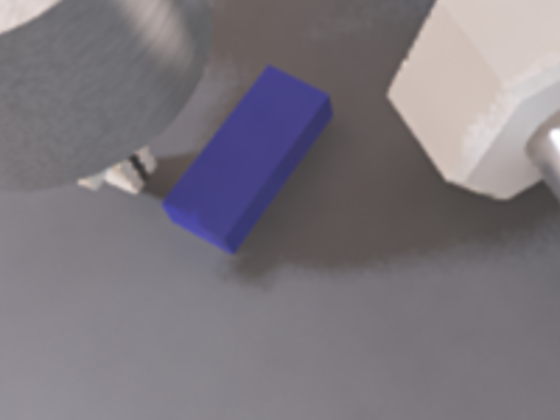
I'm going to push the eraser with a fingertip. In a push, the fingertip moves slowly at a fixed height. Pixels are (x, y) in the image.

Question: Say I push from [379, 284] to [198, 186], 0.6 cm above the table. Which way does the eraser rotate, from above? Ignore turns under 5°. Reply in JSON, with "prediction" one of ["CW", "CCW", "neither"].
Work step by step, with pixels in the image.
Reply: In the image, it goes mostly left.
The center of mass is at [251, 157].
The push's line passes below the center of mass.
Pushing left, below the center of mass, turns it clockwise.
Answer: {"prediction": "CW"}
